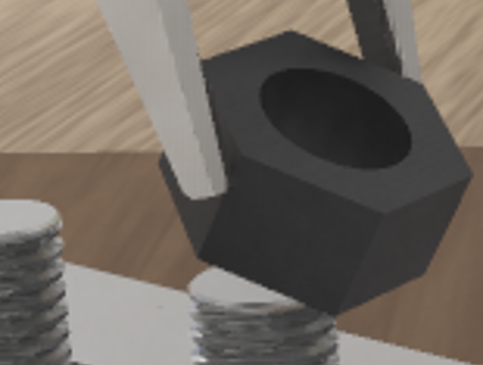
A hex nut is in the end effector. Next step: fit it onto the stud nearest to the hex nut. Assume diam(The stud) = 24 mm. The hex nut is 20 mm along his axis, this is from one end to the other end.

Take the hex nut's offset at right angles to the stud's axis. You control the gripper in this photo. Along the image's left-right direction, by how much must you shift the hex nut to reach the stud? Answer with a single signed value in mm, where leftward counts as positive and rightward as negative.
+4.9 mm
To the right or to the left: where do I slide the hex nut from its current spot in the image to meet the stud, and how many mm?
To the left, 4.9 mm
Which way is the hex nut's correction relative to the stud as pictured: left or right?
Left
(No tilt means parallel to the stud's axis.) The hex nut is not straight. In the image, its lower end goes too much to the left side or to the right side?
left
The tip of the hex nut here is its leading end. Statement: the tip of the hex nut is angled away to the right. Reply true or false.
false
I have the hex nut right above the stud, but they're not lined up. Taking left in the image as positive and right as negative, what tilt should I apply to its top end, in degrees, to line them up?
21.9°
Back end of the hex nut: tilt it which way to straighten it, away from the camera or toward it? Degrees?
Away from the camera, 20.7°
